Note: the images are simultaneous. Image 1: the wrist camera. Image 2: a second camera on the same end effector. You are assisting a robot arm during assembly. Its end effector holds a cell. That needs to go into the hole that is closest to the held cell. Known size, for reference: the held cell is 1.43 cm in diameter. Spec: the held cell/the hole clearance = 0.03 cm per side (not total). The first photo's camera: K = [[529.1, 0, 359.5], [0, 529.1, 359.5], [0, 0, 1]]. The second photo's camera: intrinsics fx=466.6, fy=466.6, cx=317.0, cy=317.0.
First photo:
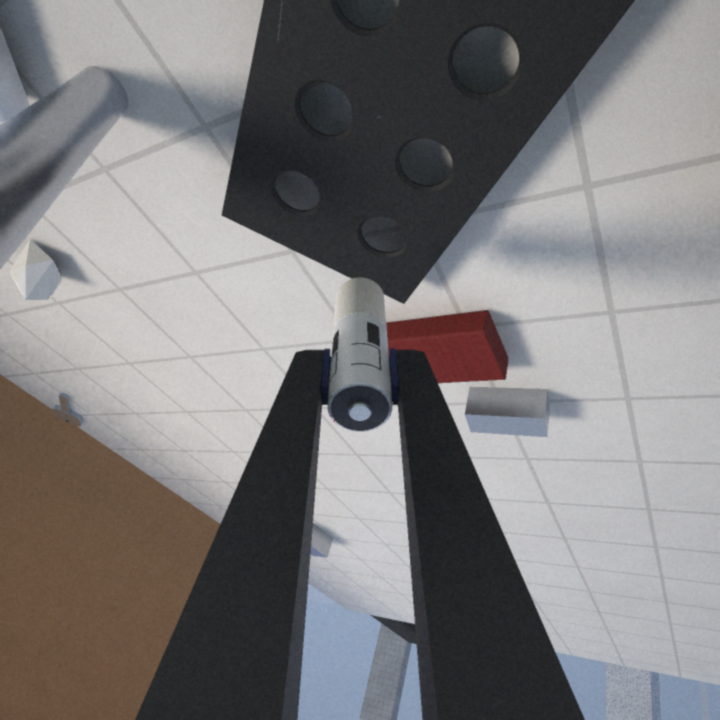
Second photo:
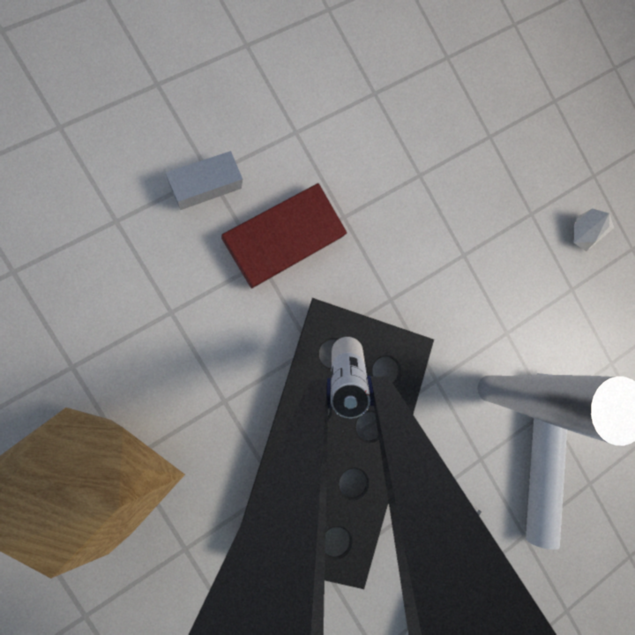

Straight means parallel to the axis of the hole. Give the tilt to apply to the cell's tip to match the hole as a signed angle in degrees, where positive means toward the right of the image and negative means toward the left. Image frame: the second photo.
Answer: -13°
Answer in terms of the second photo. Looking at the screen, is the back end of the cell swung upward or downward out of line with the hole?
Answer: downward
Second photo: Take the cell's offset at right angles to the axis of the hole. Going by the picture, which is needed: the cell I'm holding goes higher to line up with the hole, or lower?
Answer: lower
